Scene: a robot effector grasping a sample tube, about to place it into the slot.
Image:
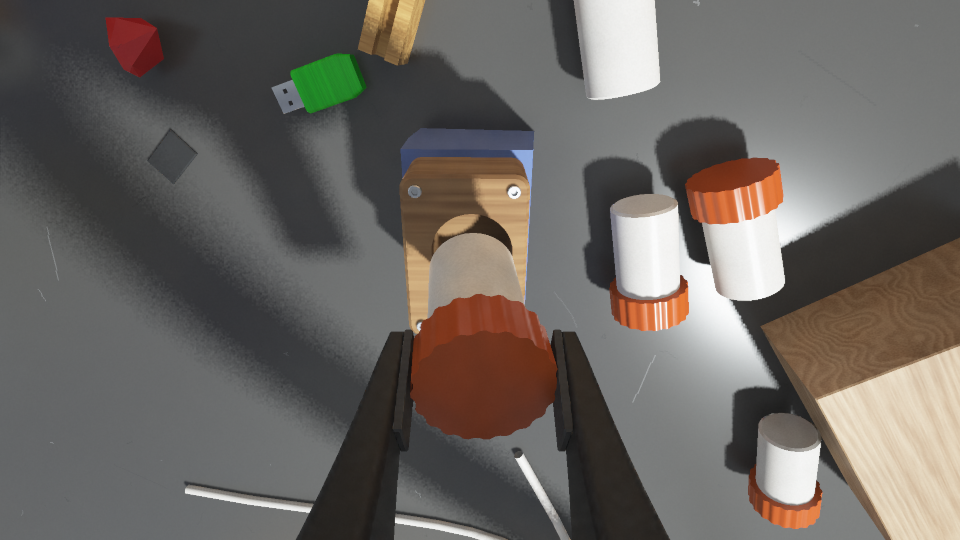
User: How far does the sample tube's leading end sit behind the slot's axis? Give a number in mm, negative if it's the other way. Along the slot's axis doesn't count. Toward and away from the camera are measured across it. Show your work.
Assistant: Tip at (471, 269), slot at (472, 252)
Gap along the axis ≈ 14.3 mm
Pushed straight in, it lands at (472, 252)
Its miss has a component of 0.6 px toward the viewer
Scale that way ≈ 2.56 px/mm
Offset = 0.6 / 2.56 = 0.2 mm
Answer: -0.2
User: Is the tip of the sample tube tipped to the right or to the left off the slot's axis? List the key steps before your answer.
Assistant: Tip at (471, 269)
50 mm back along its center line: (483, 376)
If it were straight, that would be at (467, 362)
The difference has a component of 17.2 px to the right
At about 4.17 px/mm, that's 17.2 / 4.17 = 4.1 mm
Its tail end leans asin(4.1 / 50) = 5° that way, so its tip points to the left
Answer: left
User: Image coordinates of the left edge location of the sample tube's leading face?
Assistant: (433, 269)
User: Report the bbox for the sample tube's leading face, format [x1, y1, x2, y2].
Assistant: [433, 235, 509, 300]
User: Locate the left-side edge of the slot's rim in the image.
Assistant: (431, 250)
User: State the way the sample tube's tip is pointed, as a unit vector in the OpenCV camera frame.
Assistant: [-0.08, -0.52, 0.85]
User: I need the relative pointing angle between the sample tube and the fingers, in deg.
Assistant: 19 degrees
